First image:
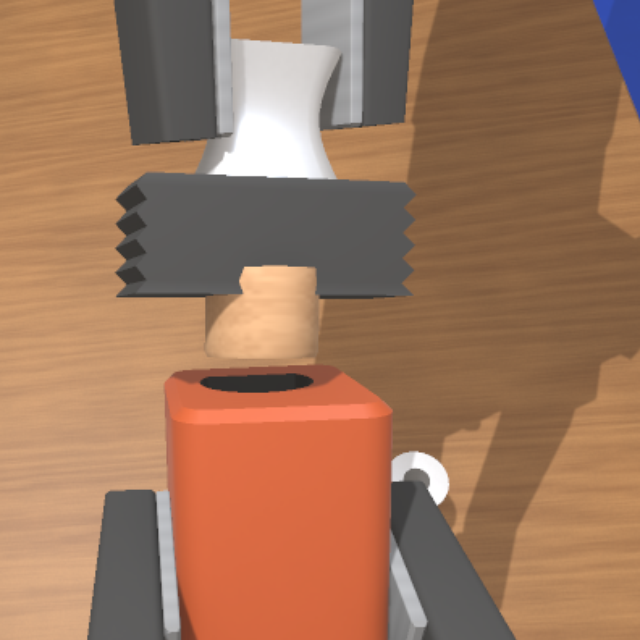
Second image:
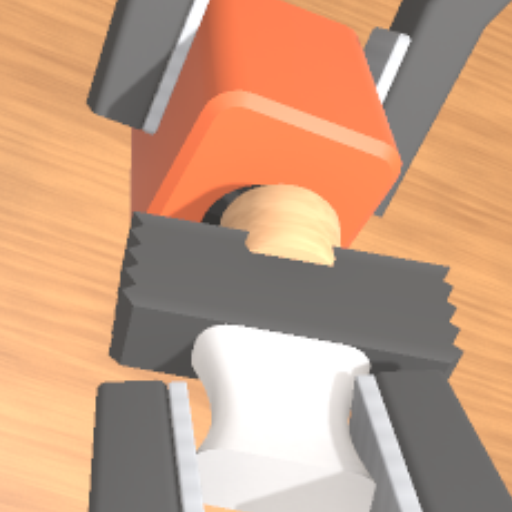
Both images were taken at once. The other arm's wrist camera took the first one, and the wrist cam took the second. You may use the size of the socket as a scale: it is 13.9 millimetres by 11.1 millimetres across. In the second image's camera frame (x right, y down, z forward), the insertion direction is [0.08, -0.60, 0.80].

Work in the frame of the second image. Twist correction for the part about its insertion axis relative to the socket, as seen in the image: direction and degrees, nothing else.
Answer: clockwise 14°
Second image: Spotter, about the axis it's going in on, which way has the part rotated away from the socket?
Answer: Counterclockwise
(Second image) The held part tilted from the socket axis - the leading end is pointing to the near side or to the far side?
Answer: Near side
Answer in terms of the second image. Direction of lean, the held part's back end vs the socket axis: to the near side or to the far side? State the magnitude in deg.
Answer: 5 degrees to the far side
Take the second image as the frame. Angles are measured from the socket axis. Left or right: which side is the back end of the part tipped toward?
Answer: Left
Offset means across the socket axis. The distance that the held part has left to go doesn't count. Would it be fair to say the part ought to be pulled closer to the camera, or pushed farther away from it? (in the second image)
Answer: pushed
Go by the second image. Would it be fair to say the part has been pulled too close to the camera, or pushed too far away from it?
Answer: pulled
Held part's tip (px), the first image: (260, 356)
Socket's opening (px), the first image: (255, 381)
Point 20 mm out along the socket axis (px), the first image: (254, 217)
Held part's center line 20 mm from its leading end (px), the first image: (263, 185)
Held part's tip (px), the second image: (278, 226)
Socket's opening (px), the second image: (258, 233)
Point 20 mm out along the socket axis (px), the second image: (275, 351)
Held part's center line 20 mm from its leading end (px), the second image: (279, 362)
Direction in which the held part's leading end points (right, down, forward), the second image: [0.16, -0.67, 0.72]
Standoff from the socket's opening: 3.7 mm
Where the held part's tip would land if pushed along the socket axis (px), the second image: (275, 206)
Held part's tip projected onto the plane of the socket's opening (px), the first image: (261, 387)
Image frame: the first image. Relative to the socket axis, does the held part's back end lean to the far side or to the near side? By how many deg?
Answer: 8 degrees to the far side
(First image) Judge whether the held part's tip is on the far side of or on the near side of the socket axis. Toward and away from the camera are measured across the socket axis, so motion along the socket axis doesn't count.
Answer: Near side
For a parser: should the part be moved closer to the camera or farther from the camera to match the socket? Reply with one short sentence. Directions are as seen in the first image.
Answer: It should be moved farther from the camera.
